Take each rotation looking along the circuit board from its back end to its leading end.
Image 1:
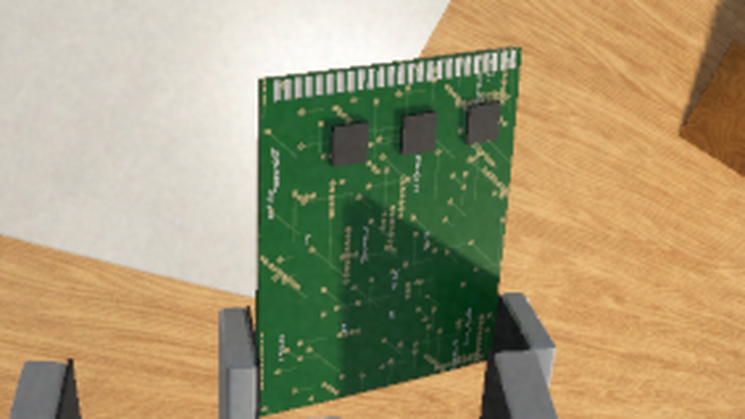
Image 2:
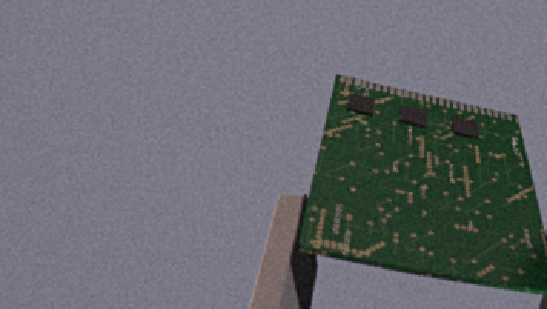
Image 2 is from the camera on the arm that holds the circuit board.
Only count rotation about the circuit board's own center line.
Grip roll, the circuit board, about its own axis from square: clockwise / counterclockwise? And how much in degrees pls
clockwise, 16°

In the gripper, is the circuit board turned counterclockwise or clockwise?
clockwise
